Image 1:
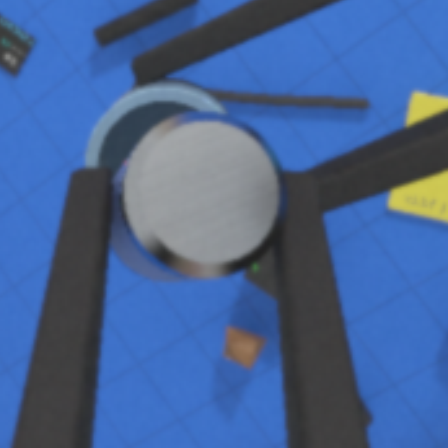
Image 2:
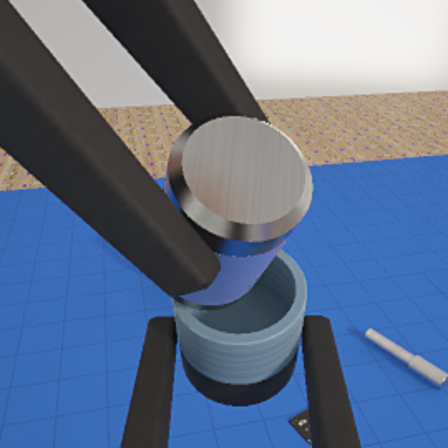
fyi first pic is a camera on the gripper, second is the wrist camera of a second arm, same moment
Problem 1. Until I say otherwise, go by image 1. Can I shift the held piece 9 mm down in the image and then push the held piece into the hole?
No. That move goes the wrong way. Tilt the held piece's tail end 11° left and 19° down in the image, pivoting on its leading end. Move the held piece 9 mm up in the image. Then push it straight in.
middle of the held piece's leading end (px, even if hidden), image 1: (164, 217)
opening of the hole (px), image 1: (164, 168)
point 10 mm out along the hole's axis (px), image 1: (162, 178)
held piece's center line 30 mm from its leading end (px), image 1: (196, 198)
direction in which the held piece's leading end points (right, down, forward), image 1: [-0.16, 0.27, 0.95]
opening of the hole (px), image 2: (238, 285)
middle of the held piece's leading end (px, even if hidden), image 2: (204, 263)
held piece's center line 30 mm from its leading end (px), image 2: (232, 197)
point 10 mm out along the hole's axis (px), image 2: (238, 256)
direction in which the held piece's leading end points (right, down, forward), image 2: [-0.21, 0.41, 0.89]
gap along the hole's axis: 4 mm
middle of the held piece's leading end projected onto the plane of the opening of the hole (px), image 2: (205, 274)
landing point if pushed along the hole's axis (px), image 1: (164, 211)
